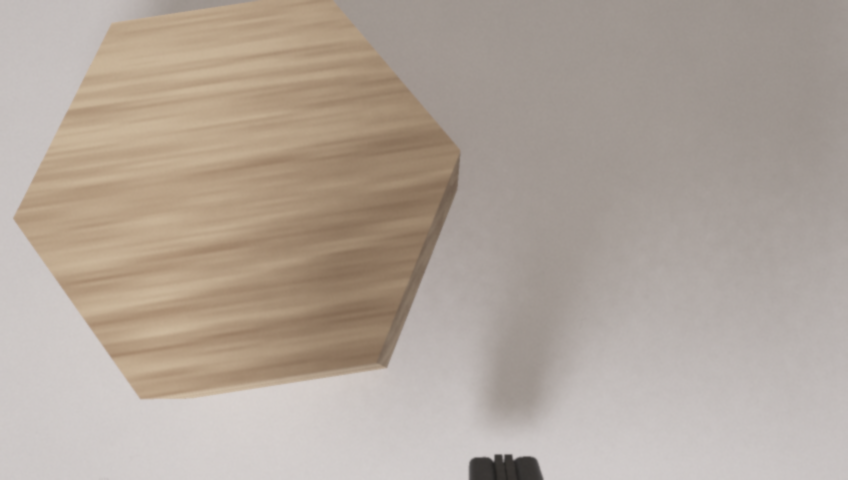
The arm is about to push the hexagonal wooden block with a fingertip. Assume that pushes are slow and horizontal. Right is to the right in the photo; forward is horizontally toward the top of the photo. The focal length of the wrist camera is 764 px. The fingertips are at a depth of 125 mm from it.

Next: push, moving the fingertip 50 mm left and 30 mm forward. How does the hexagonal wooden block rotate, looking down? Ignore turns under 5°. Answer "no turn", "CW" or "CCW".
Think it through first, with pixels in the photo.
The push goes from [502, 475] to [208, 296].
In the photo, it goes mostly left.
The center of mass is at [255, 202].
The push's line passes below the center of mass.
Pushing left, below the center of mass, turns it clockwise.
Answer: CW

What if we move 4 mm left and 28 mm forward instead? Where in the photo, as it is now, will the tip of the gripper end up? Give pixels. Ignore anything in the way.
[474, 306]
